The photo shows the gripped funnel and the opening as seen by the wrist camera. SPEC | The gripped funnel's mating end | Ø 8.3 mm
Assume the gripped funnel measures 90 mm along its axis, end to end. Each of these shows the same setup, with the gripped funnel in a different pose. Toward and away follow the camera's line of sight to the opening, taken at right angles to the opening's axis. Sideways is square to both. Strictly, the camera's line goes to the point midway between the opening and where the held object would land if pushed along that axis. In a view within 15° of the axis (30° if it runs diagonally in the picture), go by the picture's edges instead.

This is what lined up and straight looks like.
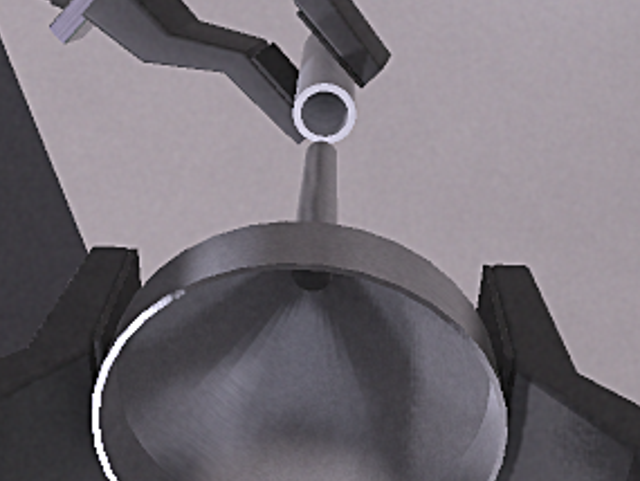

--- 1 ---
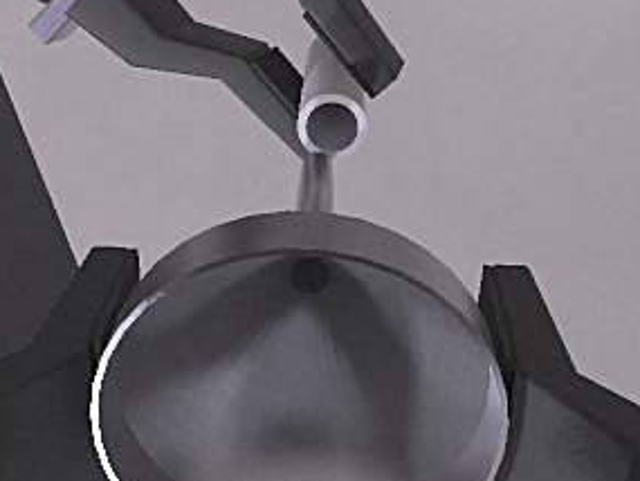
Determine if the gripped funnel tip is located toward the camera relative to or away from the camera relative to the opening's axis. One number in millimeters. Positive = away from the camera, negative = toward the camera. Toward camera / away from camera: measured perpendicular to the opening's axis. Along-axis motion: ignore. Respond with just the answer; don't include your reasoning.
7.7

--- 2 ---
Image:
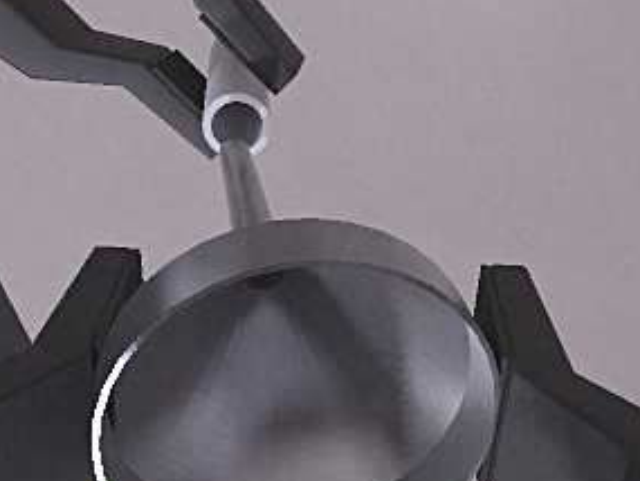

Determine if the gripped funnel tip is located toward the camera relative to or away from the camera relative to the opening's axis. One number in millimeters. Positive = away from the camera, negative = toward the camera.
3.7

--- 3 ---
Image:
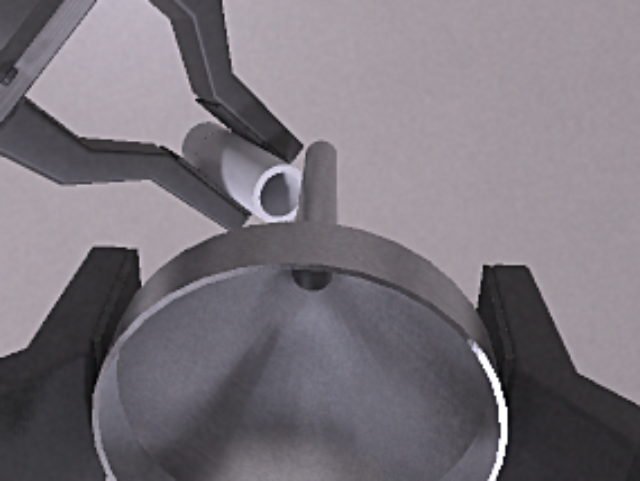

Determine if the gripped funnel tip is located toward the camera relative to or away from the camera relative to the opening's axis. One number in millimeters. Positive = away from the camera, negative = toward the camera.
-10.2

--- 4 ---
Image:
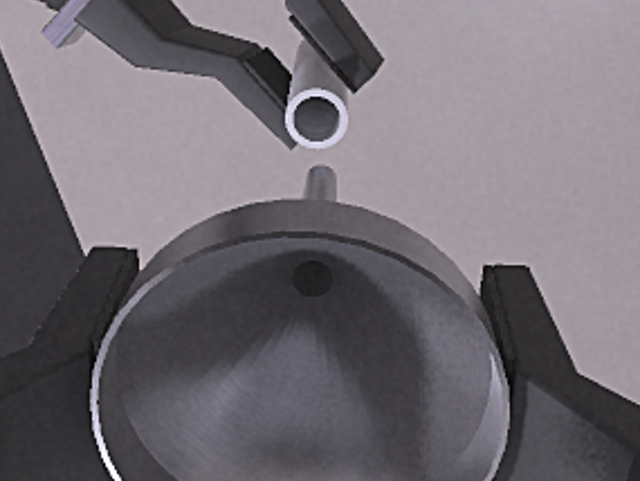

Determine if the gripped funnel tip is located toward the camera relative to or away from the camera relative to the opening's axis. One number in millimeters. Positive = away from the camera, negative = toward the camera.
4.4

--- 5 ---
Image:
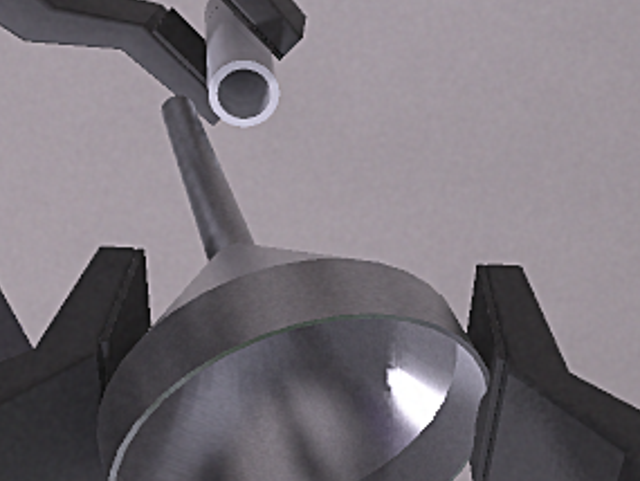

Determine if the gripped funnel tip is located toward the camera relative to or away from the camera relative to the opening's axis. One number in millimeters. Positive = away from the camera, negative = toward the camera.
-0.2

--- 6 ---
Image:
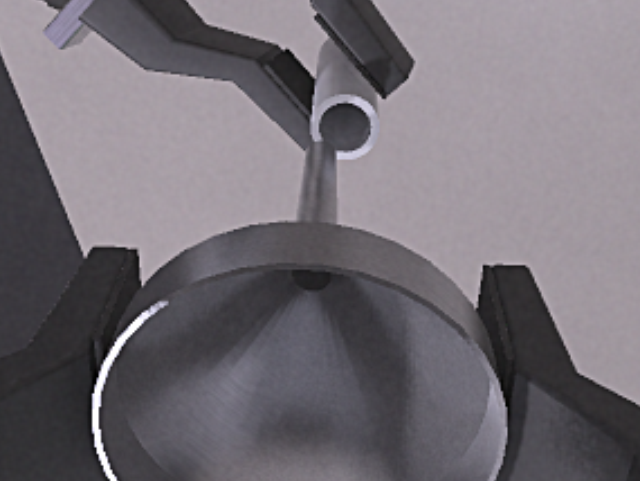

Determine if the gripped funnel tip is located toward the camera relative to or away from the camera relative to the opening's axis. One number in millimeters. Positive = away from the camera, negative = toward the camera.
4.5

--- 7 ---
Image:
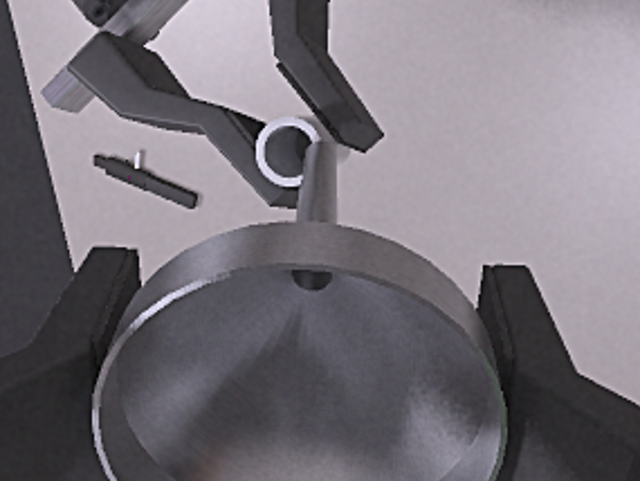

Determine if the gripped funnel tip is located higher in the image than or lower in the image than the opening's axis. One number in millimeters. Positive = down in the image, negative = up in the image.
0.6
